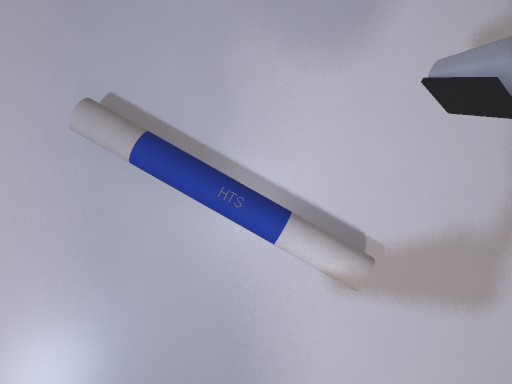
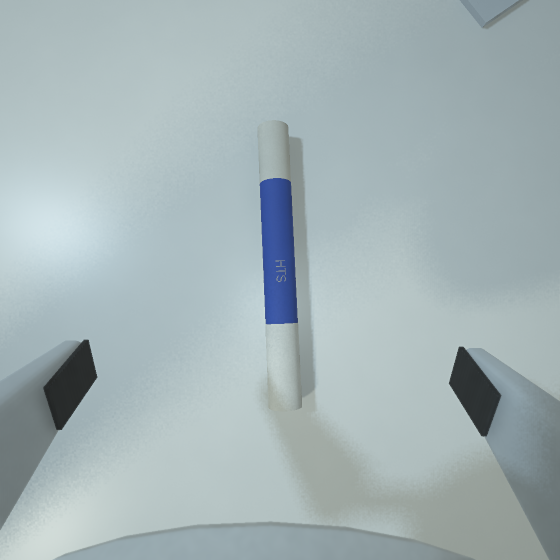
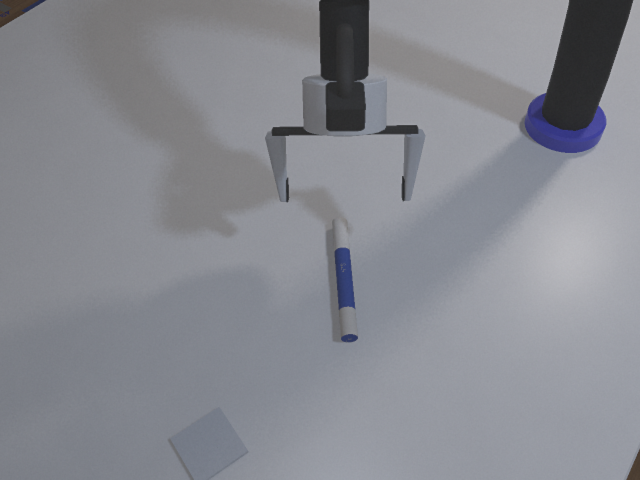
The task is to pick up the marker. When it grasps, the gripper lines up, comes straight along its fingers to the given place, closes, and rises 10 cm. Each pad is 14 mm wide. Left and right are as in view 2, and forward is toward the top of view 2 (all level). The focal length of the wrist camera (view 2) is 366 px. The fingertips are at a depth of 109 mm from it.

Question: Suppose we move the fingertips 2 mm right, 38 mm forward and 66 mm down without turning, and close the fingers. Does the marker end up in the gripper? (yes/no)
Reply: yes

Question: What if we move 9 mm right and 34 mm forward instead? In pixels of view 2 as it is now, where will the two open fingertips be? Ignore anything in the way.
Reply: (126, 245) and (476, 253)

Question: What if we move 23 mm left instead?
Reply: (14, 358) and (375, 365)

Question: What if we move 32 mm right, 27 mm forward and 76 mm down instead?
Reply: (233, 285) and (441, 289)
